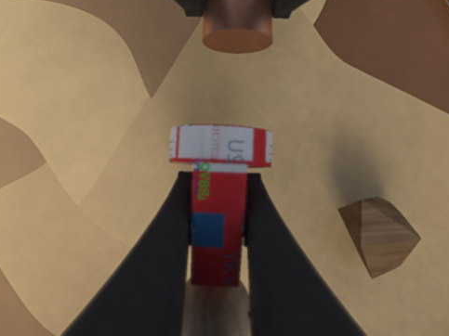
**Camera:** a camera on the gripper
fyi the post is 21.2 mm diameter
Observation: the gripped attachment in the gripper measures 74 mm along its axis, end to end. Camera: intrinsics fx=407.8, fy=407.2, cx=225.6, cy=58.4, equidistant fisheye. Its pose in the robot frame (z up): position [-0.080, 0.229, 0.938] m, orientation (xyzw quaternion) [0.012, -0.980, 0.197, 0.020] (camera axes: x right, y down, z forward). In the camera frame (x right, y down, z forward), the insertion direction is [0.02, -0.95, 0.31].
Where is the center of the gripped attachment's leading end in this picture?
(221, 131)

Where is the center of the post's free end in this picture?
(237, 42)

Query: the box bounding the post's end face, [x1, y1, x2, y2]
[202, 28, 272, 53]

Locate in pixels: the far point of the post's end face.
(236, 53)

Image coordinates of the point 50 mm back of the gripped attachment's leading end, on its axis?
(213, 310)

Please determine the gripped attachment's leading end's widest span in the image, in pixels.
101 px

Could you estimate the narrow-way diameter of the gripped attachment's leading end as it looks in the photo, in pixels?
12 px

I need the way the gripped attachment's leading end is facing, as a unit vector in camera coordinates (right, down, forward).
[0.04, -0.96, 0.29]

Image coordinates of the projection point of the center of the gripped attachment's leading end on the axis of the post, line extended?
(236, 133)

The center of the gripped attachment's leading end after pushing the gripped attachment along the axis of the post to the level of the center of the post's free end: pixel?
(223, 36)

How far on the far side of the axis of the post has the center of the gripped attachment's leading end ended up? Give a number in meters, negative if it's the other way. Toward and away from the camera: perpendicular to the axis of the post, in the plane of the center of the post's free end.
-0.0043

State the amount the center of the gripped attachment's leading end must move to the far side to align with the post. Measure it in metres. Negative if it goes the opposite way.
0.0043

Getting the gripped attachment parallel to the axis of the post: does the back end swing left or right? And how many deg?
Right, 1.4°

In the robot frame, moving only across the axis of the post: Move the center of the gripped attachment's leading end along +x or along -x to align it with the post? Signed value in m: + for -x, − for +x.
0.0042

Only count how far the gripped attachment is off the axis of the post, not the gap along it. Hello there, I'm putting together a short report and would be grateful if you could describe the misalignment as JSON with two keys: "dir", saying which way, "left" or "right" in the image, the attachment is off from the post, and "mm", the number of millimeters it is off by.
{"dir": "left", "mm": 4.0}

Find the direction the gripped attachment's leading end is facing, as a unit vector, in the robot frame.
[-0.02, -0.99, 0.10]

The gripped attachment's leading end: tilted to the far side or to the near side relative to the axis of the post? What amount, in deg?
Near side, 1.4°

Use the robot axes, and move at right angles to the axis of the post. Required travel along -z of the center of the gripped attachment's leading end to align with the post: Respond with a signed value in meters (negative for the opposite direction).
0.0041

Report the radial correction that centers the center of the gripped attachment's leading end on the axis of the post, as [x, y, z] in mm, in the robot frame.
[-4.2, -0.3, -4.1]
